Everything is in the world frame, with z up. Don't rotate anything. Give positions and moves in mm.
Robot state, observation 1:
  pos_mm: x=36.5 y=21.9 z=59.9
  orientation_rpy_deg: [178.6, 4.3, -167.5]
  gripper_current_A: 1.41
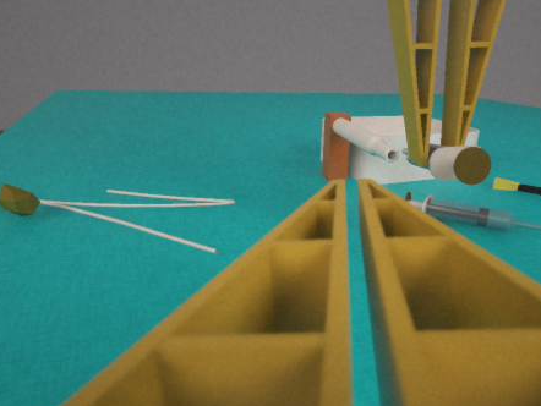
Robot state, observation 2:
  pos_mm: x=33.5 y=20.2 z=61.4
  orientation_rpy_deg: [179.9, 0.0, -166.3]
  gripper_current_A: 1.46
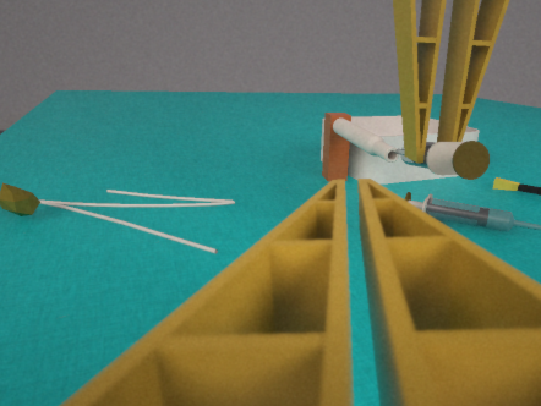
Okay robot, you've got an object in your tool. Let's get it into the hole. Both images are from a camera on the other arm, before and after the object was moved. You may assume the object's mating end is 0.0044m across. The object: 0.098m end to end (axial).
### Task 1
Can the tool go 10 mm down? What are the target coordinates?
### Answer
x=33.5 y=20.2 z=51.4

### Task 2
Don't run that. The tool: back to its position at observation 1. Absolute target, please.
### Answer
x=36.5 y=21.9 z=59.9
